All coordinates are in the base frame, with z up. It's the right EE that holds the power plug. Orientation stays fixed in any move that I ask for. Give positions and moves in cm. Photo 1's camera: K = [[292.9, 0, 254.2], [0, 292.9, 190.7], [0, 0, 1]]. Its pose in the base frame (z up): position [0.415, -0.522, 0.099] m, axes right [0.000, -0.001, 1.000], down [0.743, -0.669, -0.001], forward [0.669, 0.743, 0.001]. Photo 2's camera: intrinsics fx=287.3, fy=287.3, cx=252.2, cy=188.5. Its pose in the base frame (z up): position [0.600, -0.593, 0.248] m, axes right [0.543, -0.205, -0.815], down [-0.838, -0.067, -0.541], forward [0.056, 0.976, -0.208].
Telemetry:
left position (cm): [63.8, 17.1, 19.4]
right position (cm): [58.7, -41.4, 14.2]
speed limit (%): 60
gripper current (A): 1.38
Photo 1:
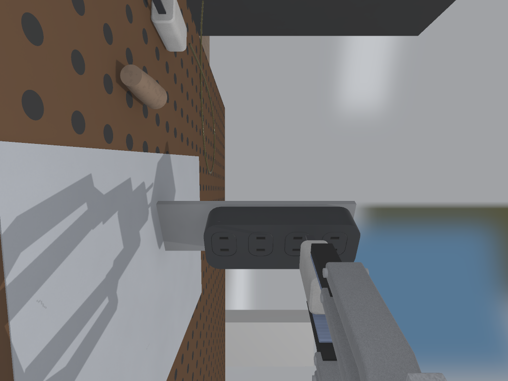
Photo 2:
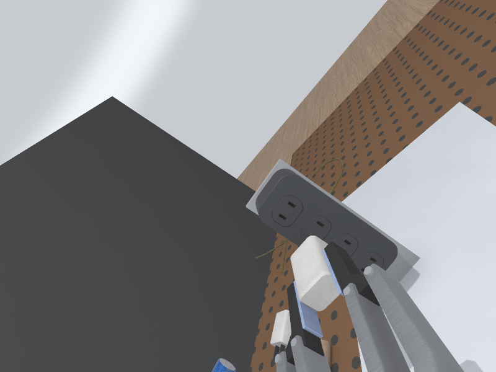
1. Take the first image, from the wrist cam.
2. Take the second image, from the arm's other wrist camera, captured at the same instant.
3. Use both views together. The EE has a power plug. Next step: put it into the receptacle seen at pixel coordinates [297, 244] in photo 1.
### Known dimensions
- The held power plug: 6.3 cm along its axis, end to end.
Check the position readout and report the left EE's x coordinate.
63.8 cm

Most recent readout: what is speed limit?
60%

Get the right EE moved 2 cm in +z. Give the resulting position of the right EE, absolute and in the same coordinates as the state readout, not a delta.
[58.7, -41.4, 16.2]

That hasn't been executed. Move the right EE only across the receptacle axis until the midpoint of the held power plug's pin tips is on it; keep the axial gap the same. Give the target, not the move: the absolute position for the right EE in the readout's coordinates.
[59.6, -41.6, 13.5]
